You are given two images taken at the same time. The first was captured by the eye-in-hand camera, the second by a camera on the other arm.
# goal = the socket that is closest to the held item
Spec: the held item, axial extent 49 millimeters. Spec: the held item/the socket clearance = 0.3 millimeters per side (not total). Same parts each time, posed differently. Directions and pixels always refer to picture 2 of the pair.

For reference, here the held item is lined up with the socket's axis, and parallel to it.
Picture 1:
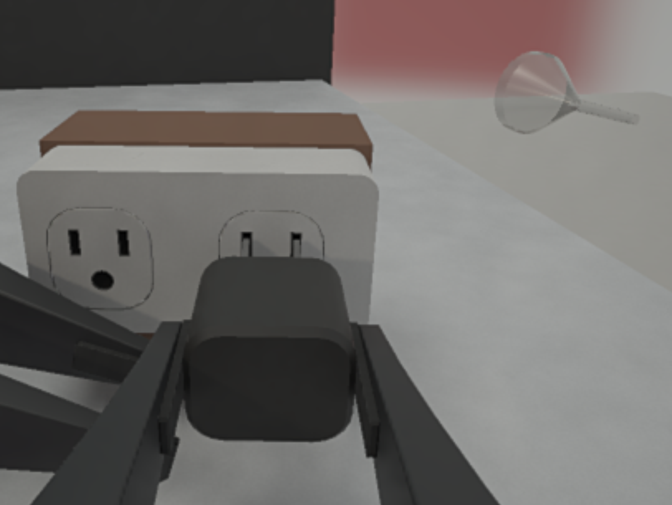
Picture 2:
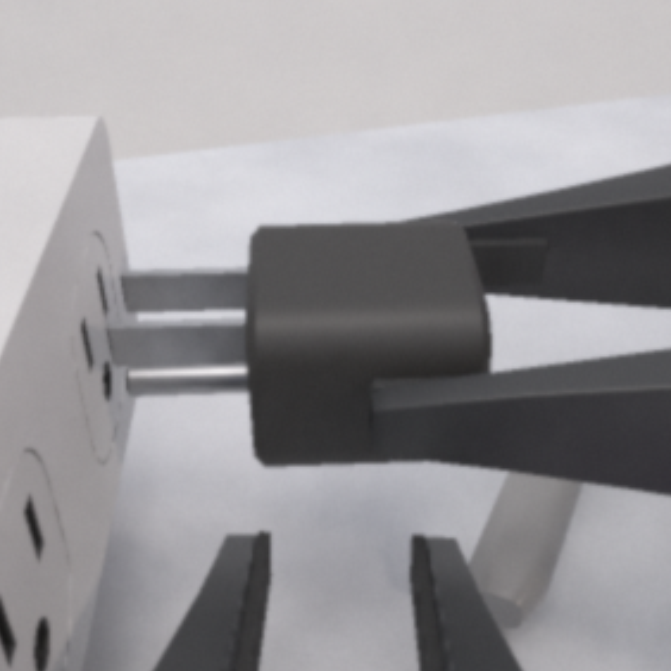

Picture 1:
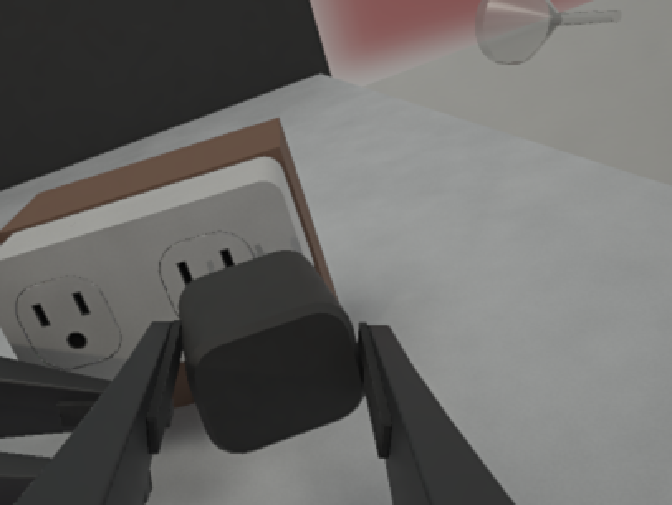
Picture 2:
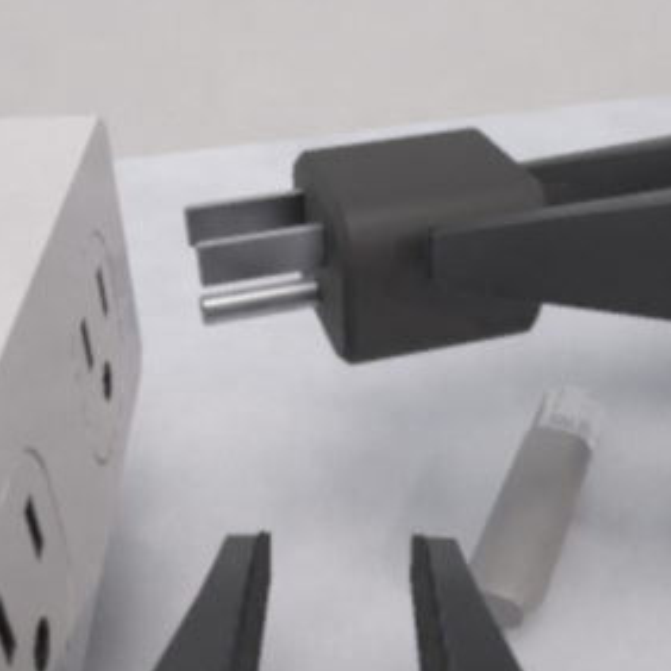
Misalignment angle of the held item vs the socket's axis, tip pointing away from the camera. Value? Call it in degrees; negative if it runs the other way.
-10

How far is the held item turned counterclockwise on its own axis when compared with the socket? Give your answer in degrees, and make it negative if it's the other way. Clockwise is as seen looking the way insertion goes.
-3

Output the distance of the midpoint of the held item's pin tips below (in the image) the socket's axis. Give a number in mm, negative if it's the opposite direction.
-10

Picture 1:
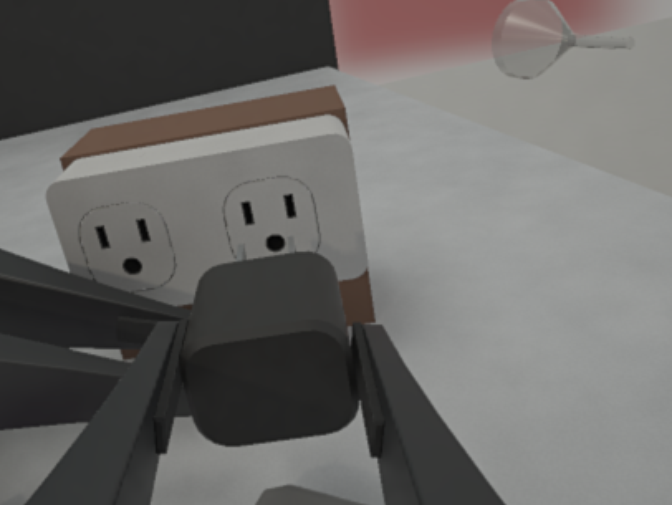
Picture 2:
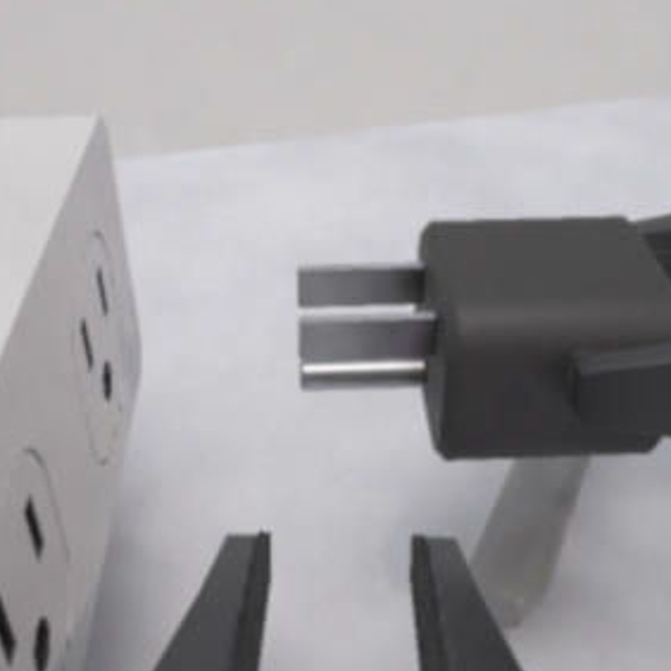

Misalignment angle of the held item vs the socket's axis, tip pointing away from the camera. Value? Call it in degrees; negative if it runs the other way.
0

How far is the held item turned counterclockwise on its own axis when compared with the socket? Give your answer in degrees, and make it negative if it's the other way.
0

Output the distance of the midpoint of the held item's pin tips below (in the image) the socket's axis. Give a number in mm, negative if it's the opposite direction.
0

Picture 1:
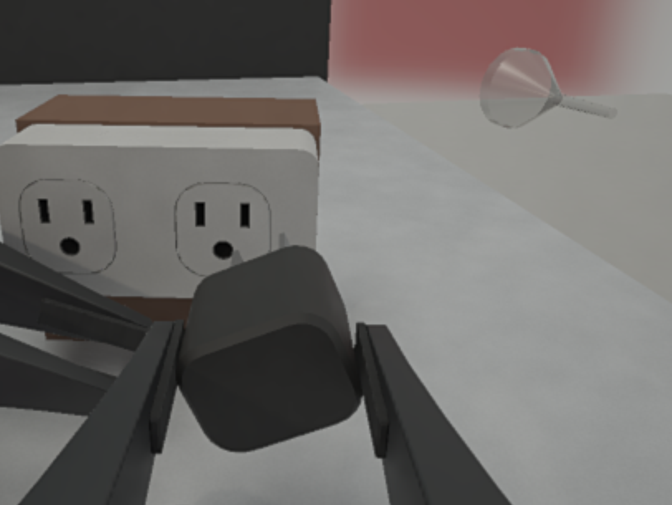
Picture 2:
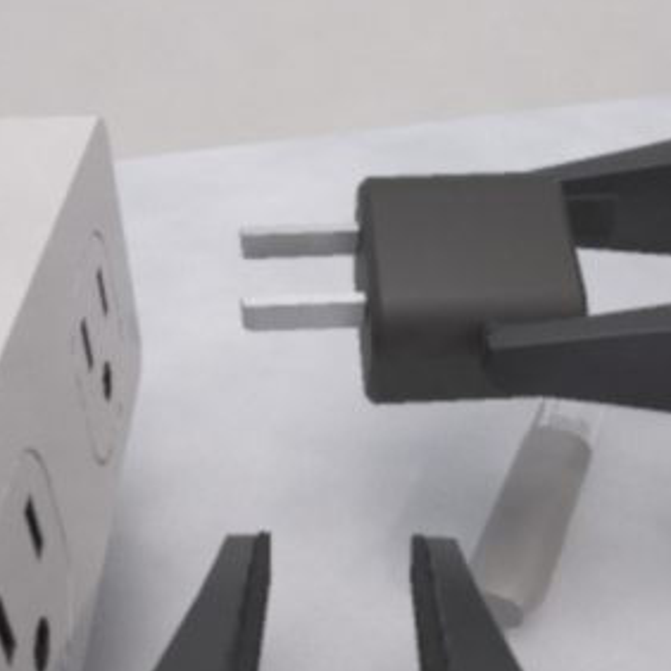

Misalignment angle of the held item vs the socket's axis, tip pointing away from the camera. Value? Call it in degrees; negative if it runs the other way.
-1

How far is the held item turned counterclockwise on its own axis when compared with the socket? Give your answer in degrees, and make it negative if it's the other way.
23

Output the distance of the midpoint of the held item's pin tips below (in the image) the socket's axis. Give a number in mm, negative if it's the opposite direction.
-7

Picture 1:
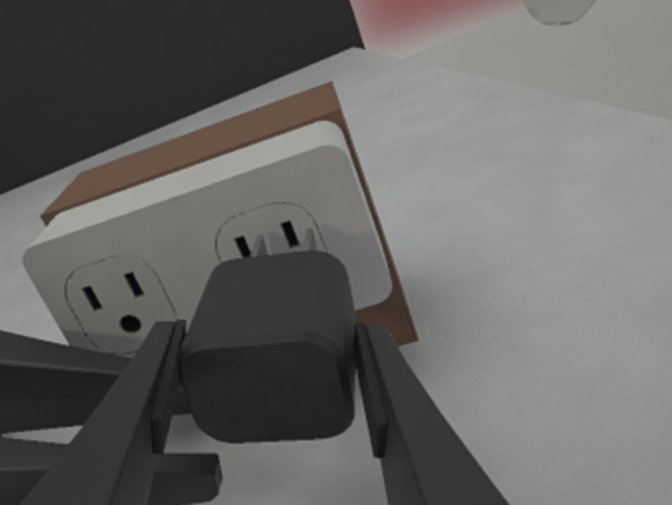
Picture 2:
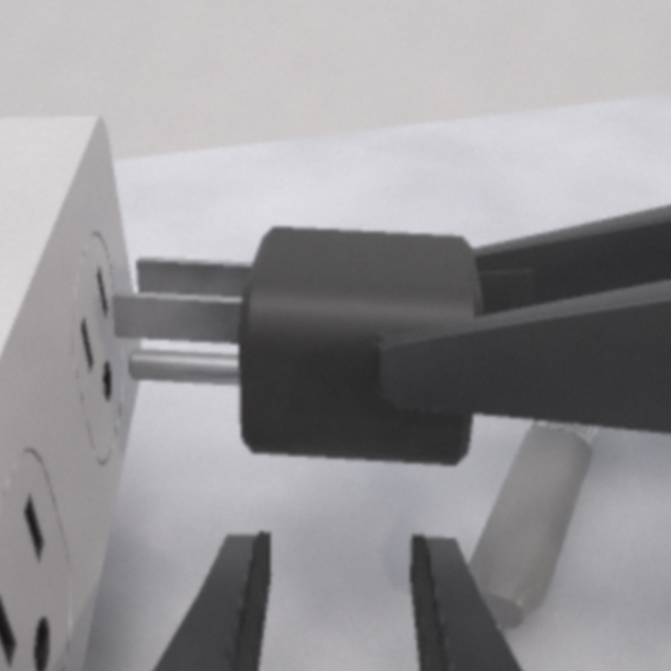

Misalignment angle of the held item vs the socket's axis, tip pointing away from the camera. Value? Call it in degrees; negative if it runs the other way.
4

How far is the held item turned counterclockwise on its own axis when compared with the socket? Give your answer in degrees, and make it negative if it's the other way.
-9

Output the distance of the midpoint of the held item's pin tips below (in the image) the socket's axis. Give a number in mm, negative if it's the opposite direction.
-3
